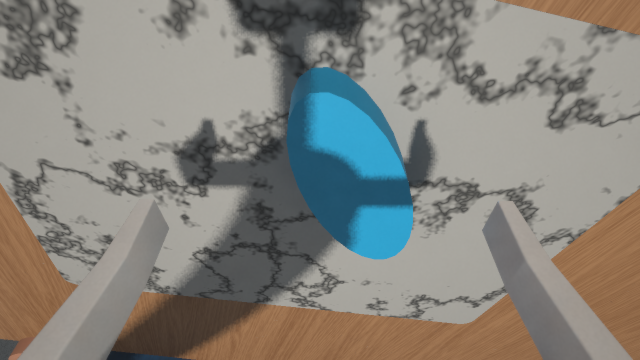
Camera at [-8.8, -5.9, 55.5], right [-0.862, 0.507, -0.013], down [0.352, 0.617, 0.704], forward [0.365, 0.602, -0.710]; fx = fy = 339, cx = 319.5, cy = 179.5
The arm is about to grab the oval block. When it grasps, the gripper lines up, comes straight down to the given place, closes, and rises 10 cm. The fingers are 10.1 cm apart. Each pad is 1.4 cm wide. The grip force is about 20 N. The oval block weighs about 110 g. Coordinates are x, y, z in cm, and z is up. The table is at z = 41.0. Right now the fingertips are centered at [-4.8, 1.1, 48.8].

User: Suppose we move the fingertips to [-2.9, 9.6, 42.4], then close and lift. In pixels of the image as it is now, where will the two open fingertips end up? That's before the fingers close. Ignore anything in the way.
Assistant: [285, 219] and [450, 220]

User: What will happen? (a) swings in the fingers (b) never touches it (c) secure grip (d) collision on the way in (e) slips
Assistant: c
